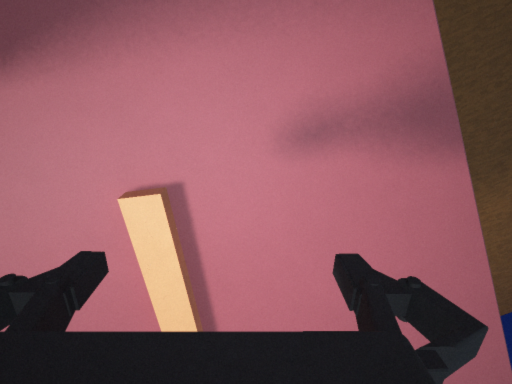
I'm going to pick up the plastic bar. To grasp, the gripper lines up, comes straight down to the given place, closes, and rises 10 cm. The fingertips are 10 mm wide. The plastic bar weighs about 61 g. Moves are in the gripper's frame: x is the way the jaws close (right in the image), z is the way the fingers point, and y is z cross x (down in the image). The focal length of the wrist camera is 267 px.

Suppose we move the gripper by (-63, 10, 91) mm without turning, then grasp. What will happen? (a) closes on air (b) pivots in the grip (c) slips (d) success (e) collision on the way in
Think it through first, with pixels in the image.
Open fingertips: (83, 198) and (213, 200)
Their height above the table: 5 mm
Way in: clear.
The fingers overlap it by 9 mm from their tips.
Width at the pads: 31 mm
Once gripped, the pads press on it head-on.
Weight: about 61 g
Center of mass: (167, 276), 70 mm horizontally from the middle of where it's gripped
The pads can hold that.
Answer: d

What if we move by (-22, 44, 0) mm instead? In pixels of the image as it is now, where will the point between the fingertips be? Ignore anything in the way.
(177, 337)

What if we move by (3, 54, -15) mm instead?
(228, 382)

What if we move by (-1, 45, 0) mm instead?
(222, 339)

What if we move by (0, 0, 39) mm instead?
(228, 220)
